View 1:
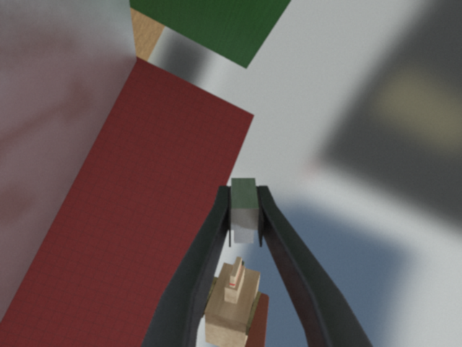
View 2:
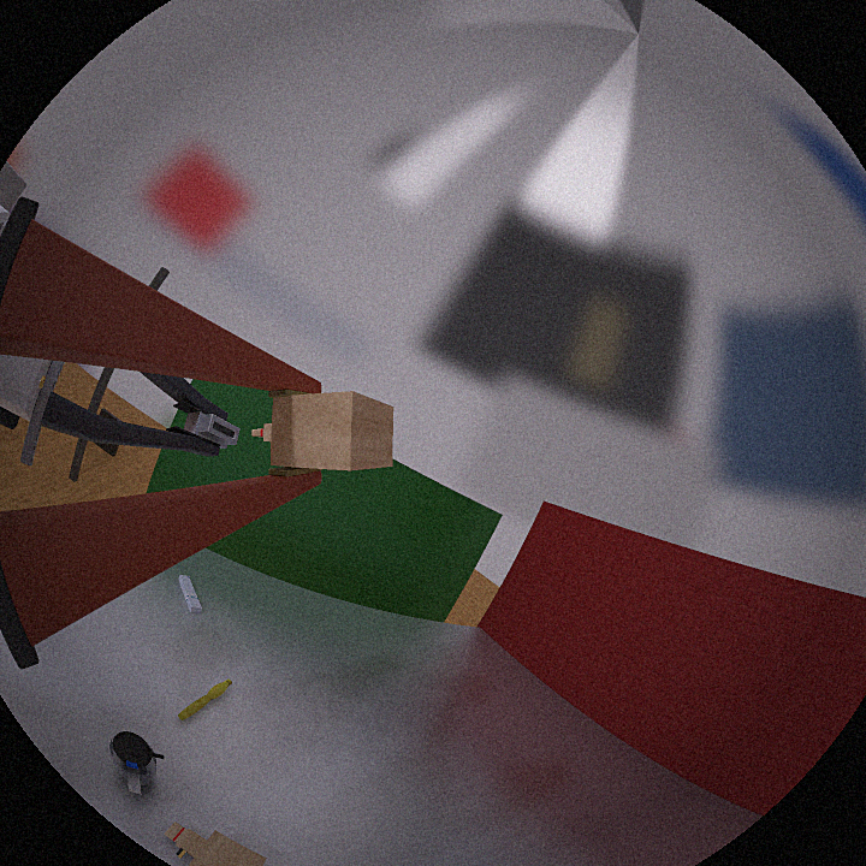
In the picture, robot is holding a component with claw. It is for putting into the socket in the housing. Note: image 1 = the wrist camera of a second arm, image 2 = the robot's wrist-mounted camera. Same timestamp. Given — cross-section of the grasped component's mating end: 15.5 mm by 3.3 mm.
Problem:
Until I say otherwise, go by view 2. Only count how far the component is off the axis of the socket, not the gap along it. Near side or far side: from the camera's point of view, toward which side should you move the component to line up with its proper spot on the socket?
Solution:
Far side
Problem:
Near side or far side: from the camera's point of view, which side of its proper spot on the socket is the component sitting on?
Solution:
Near side
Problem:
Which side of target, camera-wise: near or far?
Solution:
Near.
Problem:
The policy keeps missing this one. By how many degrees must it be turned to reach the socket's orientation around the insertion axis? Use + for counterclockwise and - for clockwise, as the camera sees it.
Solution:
-16.5°
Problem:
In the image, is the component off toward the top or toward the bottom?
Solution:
Bottom
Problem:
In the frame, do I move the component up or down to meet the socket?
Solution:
up
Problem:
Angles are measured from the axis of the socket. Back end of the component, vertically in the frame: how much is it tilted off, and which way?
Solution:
2.0°, down
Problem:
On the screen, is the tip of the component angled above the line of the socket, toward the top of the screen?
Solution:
Yes
